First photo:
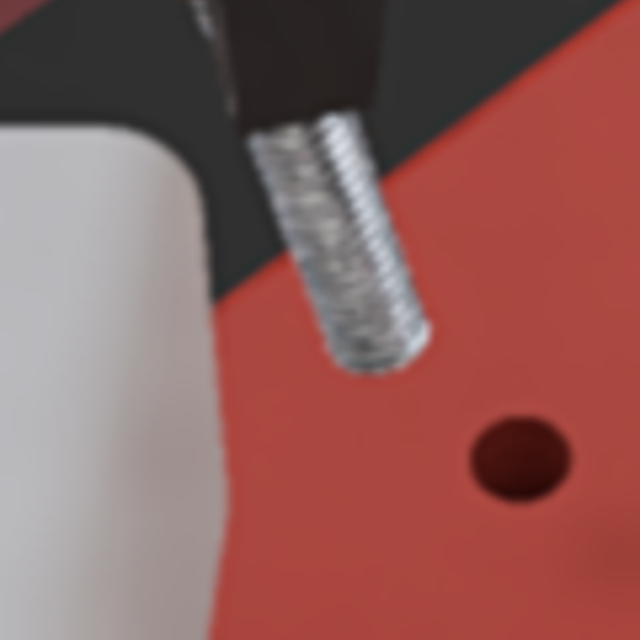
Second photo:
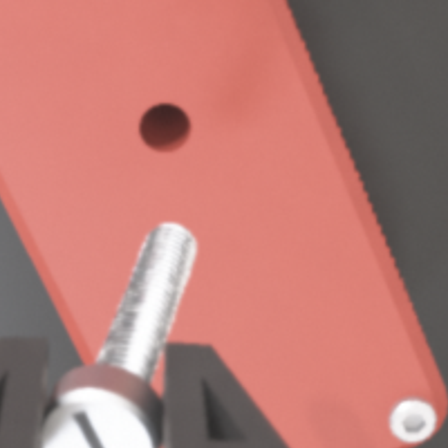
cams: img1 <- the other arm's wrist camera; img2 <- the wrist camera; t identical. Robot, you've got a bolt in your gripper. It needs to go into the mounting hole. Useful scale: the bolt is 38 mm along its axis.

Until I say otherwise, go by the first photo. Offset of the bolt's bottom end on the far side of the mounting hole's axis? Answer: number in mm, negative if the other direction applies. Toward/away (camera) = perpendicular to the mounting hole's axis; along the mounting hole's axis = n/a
-2.1
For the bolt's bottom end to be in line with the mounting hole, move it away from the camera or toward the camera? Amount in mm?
2.1 mm away
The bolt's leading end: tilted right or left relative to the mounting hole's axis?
right
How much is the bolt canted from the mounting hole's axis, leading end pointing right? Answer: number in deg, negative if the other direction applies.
9
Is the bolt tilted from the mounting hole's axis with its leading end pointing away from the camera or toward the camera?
toward
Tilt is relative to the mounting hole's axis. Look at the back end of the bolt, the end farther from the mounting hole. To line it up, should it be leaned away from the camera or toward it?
Toward it
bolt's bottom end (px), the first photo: (379, 340)
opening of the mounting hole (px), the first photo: (520, 459)
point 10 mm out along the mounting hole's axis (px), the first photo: (513, 372)
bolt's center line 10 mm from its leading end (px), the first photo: (336, 222)
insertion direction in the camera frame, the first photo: [0.00, 0.50, 0.87]
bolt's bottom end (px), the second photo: (171, 245)
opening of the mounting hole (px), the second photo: (165, 127)
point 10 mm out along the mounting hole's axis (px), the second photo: (166, 155)
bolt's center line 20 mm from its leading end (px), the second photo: (135, 340)
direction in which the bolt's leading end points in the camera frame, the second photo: [0.17, -0.44, 0.88]
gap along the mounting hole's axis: 18.3 mm
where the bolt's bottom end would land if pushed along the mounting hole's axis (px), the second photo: (168, 187)
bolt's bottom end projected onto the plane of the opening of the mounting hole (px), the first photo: (401, 501)
